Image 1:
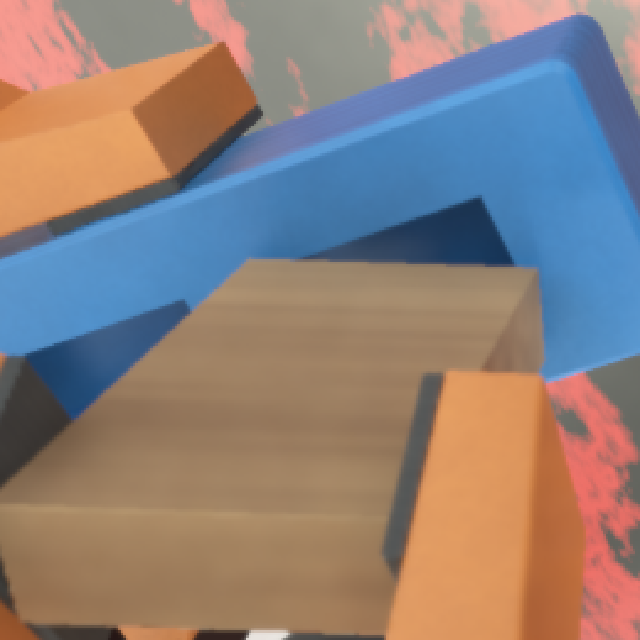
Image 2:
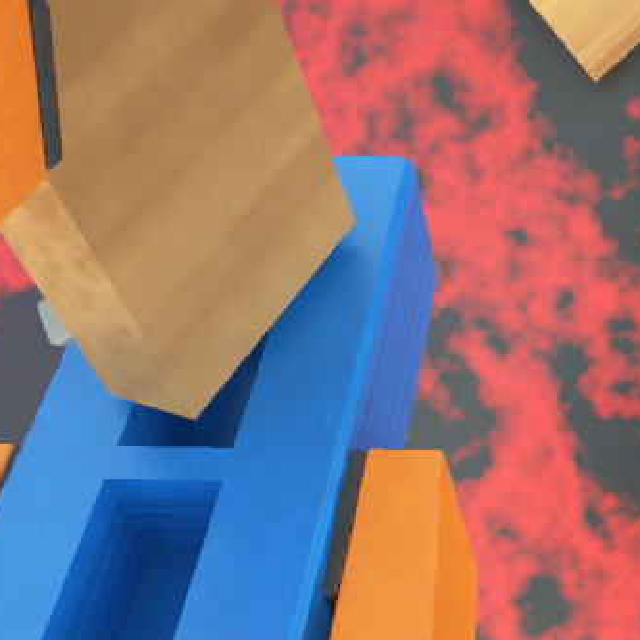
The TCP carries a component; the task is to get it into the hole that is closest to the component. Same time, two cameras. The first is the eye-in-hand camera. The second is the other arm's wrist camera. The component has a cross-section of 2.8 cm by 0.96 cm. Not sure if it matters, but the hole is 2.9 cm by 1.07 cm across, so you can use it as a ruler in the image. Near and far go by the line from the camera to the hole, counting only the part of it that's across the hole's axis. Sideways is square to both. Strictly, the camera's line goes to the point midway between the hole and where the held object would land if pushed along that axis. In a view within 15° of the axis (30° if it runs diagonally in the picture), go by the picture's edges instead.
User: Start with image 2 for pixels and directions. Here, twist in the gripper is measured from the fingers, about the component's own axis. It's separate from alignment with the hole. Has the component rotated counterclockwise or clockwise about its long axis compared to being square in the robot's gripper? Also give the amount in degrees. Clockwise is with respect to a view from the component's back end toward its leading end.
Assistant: 0 deg
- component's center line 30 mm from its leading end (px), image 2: (97, 19)
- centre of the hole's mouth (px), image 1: (372, 290)
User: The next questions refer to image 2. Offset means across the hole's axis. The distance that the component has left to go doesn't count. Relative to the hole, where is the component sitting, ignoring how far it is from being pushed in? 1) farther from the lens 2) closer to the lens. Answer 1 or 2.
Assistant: 1
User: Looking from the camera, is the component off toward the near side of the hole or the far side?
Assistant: Far side
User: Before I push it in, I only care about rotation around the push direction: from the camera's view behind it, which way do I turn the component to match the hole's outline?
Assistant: Counterclockwise
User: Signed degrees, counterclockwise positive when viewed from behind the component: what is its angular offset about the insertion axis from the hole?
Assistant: -21
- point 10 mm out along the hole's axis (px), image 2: (180, 251)
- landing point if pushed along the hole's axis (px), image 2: (244, 314)
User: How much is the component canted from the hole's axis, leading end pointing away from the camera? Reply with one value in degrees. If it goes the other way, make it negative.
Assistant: -2
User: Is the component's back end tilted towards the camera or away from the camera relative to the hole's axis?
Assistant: away
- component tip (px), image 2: (241, 305)
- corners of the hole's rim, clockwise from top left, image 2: (201, 229), (301, 229), (233, 447), (116, 445)
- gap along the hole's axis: 1 mm
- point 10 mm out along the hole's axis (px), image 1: (343, 335)
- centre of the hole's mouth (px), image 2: (216, 329)
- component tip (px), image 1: (400, 309)
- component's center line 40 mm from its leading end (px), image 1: (252, 507)
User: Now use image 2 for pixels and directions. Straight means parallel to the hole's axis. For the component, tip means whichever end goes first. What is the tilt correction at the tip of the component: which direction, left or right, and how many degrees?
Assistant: Left, 3°
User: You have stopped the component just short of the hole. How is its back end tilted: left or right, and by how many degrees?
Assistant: Left, 3°
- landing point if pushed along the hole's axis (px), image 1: (403, 304)
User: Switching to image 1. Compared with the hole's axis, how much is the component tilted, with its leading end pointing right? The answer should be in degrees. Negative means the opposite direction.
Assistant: 3
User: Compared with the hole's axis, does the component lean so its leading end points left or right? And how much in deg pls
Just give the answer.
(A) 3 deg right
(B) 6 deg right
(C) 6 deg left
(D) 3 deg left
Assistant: A
